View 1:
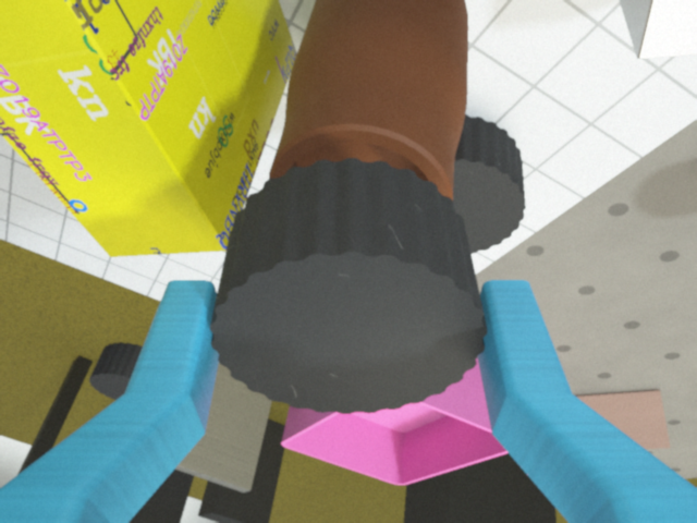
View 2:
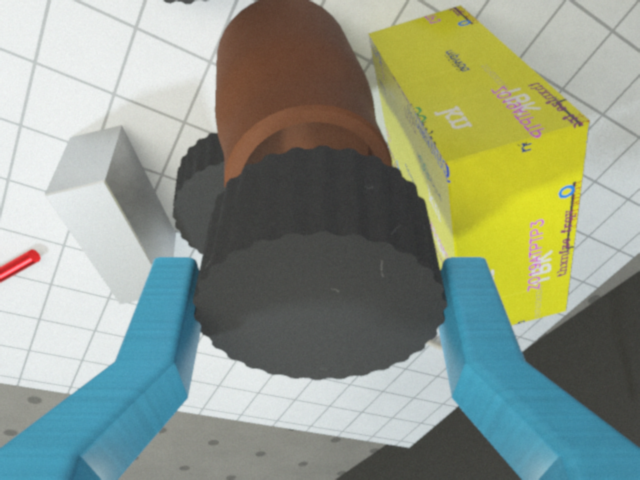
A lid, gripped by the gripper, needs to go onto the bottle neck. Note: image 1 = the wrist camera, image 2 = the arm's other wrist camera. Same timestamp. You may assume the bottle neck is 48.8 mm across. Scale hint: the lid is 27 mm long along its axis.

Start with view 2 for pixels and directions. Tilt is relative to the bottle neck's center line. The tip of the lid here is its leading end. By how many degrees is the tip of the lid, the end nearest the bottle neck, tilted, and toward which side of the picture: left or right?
9° to the right
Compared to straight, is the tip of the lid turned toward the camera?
Yes
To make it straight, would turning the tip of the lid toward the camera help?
No
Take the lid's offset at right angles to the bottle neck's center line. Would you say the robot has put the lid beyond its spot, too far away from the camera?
Yes
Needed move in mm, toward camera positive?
1.9 mm
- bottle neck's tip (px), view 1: [358, 201]
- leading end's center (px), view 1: [348, 254]
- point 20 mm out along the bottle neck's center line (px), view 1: [347, 260]
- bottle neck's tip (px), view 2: [310, 185]
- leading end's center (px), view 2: [319, 234]
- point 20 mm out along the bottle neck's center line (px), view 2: [320, 229]
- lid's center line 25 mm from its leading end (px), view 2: [319, 313]
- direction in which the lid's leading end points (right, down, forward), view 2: [0.00, -0.73, 0.69]
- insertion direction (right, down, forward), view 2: [-0.14, -0.65, 0.75]
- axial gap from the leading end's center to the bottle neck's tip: 19.6 mm
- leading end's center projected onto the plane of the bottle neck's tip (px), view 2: [310, 190]
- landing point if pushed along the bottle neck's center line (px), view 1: [358, 196]
